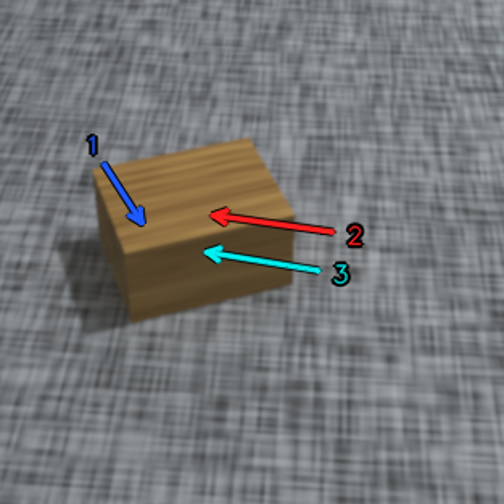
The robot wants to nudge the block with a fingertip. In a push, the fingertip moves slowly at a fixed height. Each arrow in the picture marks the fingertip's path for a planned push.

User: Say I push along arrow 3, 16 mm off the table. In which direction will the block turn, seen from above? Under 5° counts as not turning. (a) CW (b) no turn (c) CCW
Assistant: b
